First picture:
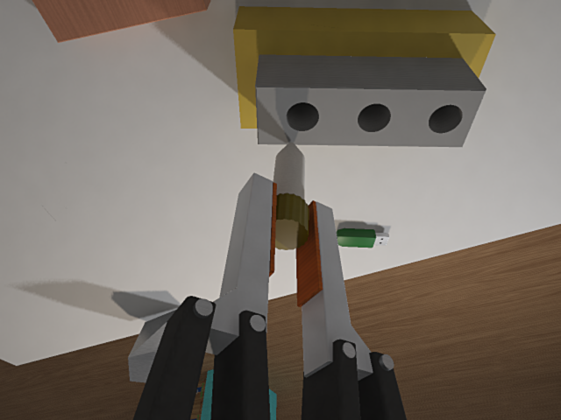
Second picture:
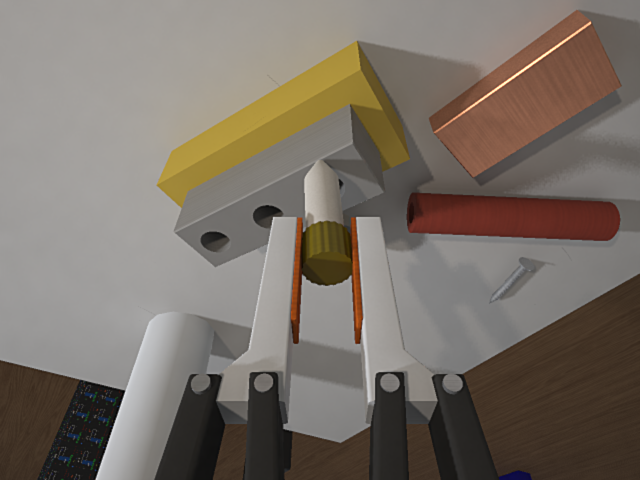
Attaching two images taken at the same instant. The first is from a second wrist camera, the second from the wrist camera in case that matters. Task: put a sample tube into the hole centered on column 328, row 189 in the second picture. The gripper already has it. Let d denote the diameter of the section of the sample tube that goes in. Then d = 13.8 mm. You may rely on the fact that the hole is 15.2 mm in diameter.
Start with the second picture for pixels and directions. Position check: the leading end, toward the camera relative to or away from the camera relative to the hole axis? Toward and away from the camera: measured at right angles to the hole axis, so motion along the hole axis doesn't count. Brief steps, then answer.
The second picture: leading end at [320, 163], hole at [328, 189]
The first picture: leading end at [291, 145], hole at [302, 117]
Let g be the gap along the axis, d the offset away from the second picture's camera, and s the offset to the right in the second picture
s ≈ -3.6 mm
In the second picture it looks -11.0 mm out along the axis: 0.62 g + 0.78 d + 0.01 s = -11.0
In the first picture it looks 12.9 mm out along the axis: 0.52 g - 0.68 d - 0.51 s = 12.9
Solving: g = 1.4 mm, d = -15.2 mm
=> Toward
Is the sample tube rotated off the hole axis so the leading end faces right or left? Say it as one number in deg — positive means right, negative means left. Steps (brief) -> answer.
Leading end at [320, 163]
50 mm back along its center line: [326, 248]
If it were straight, that would be at [318, 248]
The difference has a component of 7.9 px right
At about 2.92 px/mm, that's 7.9 / 2.92 = 2.7 mm
Its back end leans asin(2.7 / 50) = 3° that way, so its leading end points left
=> -3
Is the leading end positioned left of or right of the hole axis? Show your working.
Leading end at [320, 163], hole at [328, 189]
Gap along the axis ≈ 1.4 mm
Pushed straight in, it lands at [320, 161]
Its miss has a component of 8.2 px left
Scale that way ≈ 2.28 px/mm
Offset = 8.2 / 2.28 = 3.6 mm
=> Left
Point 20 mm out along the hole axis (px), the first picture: [304, 142]
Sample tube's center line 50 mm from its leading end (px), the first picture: [286, 217]
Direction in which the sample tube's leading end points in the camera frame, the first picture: [0.05, -0.68, 0.73]
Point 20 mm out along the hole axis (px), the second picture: [328, 219]
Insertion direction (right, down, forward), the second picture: [0.00, -0.71, 0.71]
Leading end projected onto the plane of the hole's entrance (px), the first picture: [291, 143]
